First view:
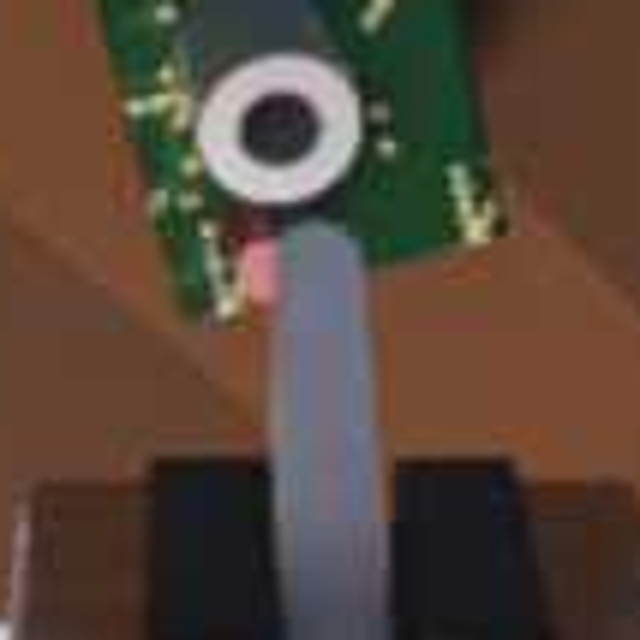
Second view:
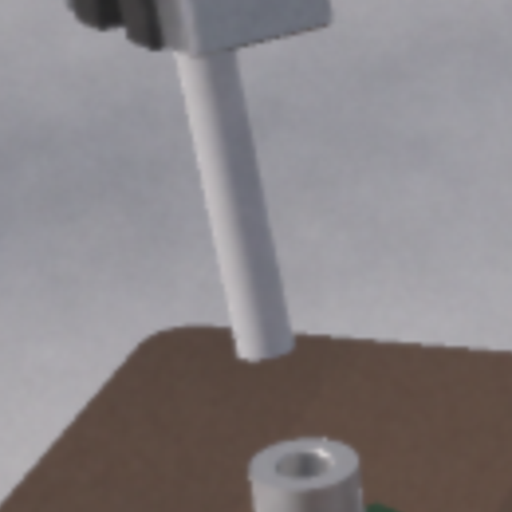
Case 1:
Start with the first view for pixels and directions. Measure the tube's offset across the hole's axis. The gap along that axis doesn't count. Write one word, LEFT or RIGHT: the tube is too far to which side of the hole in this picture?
LEFT
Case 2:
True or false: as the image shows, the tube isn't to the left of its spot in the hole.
False
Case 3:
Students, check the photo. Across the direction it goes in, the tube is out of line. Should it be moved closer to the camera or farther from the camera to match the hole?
Closer
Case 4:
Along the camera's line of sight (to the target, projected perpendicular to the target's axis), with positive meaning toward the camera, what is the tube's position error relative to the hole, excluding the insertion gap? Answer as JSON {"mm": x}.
{"mm": -3}
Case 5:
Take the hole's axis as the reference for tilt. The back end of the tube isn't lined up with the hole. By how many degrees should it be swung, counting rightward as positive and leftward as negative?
+9°
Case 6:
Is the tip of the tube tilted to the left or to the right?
The tip is tilted to the right.
